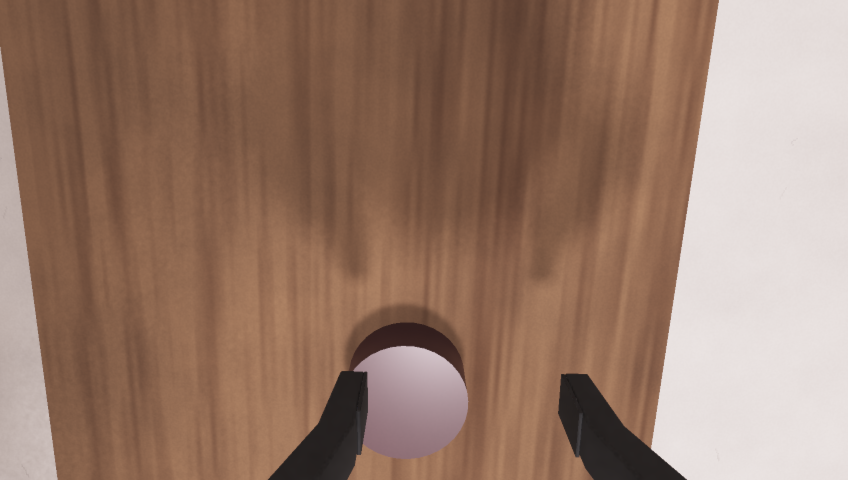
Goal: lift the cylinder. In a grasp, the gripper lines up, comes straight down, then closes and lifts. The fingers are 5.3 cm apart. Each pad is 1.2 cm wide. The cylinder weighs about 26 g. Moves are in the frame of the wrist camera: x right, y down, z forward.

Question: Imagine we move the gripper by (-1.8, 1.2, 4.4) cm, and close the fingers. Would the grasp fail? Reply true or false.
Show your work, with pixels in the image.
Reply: Open fingertips: (328, 396) and (481, 398)
Their height above the table: 1.5 cm
Way in: clear.
The fingers overlap it by 0.5 cm from their tips.
Width at the pads: 4.2 cm
Once gripped, the pads press on it head-on.
Weight: about 26 g
Center of mass: (406, 389), 0.0 cm horizontally from the middle of where it's gripped
The pads can hold that.
Answer: false

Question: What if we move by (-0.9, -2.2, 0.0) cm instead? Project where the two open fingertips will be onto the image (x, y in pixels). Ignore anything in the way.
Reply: (334, 311) and (525, 313)

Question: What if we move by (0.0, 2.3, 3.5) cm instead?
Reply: (377, 434) and (536, 436)
